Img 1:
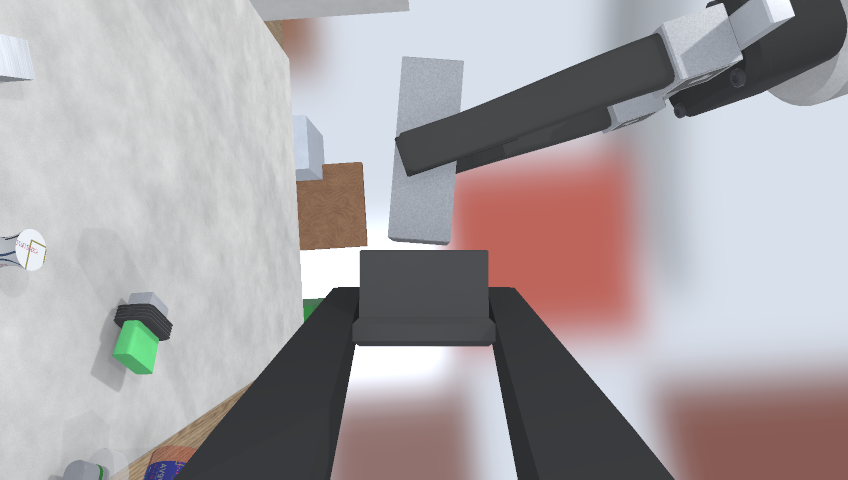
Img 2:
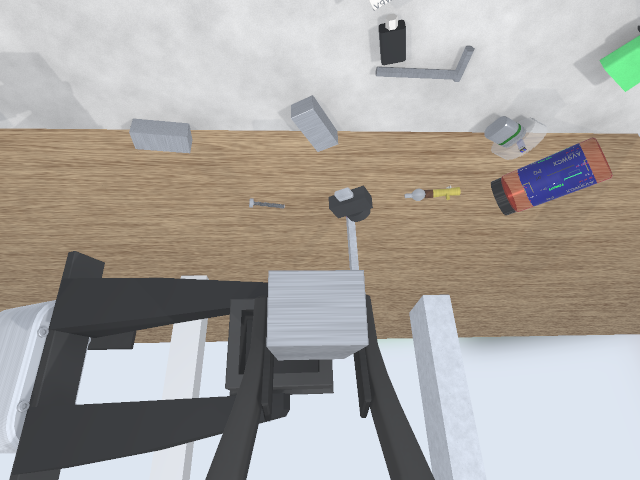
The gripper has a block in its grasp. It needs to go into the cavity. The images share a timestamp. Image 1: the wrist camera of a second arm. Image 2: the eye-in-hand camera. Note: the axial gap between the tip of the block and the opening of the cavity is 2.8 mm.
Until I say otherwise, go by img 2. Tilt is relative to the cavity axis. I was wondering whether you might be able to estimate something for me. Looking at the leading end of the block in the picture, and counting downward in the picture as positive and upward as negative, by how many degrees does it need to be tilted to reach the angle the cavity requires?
+4.4°
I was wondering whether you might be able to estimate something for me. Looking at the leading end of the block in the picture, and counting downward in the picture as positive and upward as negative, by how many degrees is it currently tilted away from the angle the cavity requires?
-4.4°
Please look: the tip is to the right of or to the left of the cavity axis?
Right
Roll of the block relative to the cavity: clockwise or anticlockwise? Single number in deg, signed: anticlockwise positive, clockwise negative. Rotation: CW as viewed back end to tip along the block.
-0.5
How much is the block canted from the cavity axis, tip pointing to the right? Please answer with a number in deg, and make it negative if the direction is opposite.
-1.0
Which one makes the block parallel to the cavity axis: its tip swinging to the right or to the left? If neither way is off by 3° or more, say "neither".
neither
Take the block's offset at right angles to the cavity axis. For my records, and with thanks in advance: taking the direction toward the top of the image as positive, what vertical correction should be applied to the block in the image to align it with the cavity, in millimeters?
-1.7 mm
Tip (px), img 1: (419, 242)
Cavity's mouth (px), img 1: (424, 250)
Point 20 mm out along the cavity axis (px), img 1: (424, 180)
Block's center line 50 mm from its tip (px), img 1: (432, 81)
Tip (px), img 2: (310, 334)
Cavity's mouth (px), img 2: (279, 340)
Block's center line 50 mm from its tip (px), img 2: (316, 308)
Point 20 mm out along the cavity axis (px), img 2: (275, 328)
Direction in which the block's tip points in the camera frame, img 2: [-0.05, 0.35, 0.94]
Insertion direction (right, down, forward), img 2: [-0.03, 0.42, 0.91]
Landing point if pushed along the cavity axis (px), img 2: (310, 335)
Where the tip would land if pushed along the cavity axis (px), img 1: (419, 251)
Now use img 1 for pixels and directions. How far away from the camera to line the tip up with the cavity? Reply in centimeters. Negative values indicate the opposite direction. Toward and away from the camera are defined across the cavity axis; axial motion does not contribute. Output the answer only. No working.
-1.15
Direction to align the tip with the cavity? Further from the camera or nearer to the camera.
Nearer
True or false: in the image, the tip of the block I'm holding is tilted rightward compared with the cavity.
False
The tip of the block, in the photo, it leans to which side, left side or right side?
left
